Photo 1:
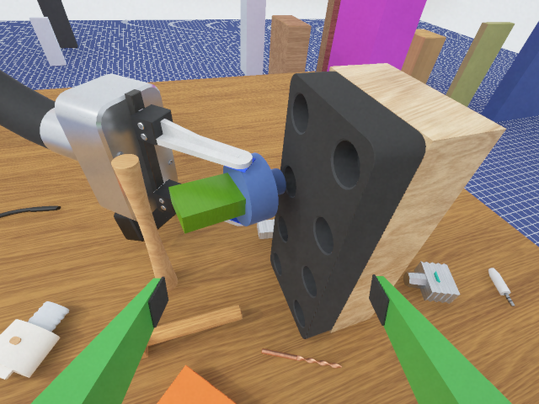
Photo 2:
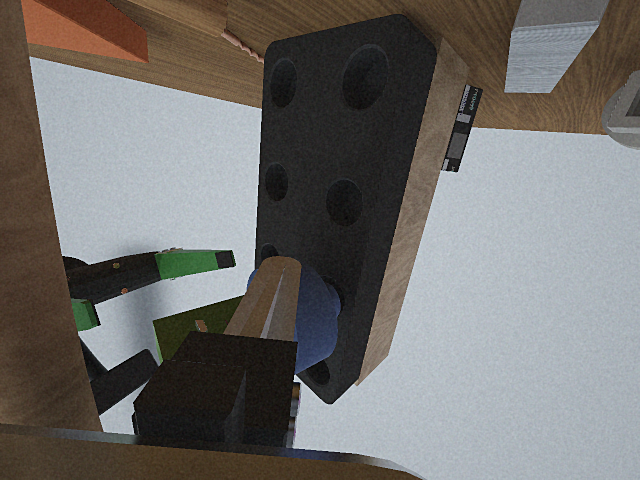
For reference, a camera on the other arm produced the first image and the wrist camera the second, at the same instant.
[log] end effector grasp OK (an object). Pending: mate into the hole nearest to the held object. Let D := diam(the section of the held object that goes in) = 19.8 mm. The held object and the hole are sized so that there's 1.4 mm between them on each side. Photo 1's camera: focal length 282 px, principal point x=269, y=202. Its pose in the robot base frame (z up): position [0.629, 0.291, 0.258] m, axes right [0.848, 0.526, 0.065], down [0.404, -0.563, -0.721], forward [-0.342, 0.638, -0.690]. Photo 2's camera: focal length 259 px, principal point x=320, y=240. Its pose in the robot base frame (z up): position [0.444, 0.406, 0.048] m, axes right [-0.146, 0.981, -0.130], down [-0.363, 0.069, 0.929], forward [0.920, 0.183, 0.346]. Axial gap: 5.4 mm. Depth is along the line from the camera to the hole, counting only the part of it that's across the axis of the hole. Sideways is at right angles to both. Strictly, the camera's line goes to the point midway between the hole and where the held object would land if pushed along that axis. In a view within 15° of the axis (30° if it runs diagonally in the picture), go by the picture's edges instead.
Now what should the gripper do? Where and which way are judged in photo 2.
Swing the object's tail end 6 degrees toward the bottom of the picture and 7 degrees to the near side, pivoting on its leading end. Move the object 2 mm toward the top of the picture and 5 mm to the far side. Then guide it straight in.
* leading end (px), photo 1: x=279, y=180
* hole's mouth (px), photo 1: x=289, y=181
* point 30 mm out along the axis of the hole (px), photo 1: x=250, y=188
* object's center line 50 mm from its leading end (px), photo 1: x=215, y=198
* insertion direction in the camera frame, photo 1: [0.94, -0.19, 0.29]
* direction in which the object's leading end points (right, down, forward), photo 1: [0.87, -0.27, 0.40]
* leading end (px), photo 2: x=328, y=300
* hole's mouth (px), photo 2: x=327, y=296
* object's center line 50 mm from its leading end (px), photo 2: x=235, y=334
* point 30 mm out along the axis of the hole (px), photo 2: x=285, y=316
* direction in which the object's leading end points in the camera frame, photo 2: [0.78, -0.14, 0.60]
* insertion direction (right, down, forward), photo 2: [0.68, -0.17, 0.72]
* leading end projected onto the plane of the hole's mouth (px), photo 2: x=334, y=296
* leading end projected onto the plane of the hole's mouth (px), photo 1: x=286, y=179
